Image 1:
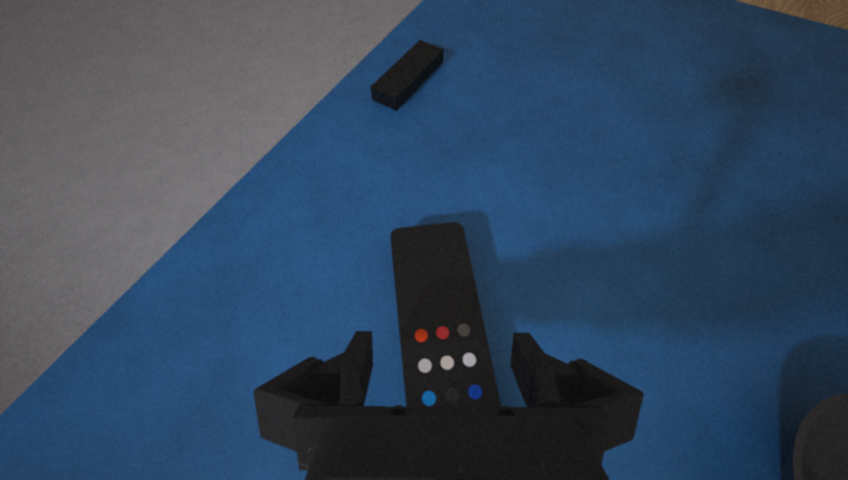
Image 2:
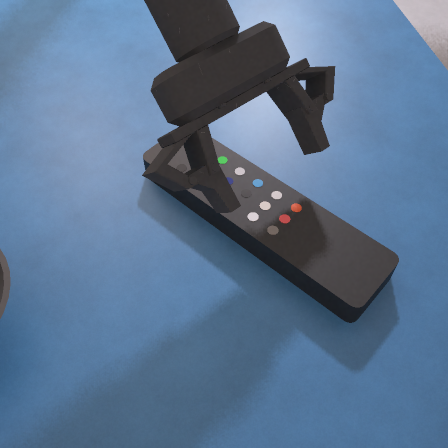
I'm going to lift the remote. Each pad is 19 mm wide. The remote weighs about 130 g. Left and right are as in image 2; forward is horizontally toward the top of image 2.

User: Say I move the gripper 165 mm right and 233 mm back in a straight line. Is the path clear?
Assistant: Yes
